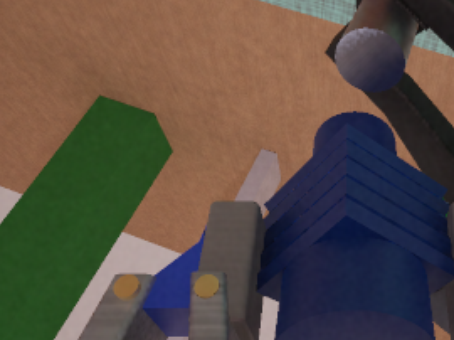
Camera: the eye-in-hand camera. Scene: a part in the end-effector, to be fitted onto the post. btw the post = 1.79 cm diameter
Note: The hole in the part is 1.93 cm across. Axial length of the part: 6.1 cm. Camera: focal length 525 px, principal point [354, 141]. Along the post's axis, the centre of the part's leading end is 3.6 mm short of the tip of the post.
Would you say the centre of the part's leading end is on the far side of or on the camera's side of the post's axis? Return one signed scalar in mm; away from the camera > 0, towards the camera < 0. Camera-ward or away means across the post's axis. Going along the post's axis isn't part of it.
24

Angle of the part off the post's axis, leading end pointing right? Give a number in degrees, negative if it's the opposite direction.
-13

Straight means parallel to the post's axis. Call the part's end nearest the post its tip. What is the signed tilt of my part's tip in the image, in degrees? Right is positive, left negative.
-13°

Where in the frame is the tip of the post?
[369, 61]

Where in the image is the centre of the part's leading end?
[354, 144]

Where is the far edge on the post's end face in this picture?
[358, 89]

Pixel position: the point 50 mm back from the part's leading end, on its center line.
[354, 303]

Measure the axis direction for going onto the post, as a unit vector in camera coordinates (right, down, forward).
[0.23, -0.60, 0.77]

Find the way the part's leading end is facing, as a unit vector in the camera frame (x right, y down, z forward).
[0.00, -0.63, 0.78]

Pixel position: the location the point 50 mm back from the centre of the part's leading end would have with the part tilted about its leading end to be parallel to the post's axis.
[297, 295]

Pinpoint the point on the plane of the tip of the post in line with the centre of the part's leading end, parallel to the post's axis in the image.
[357, 136]

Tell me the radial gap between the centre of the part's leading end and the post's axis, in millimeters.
24 mm
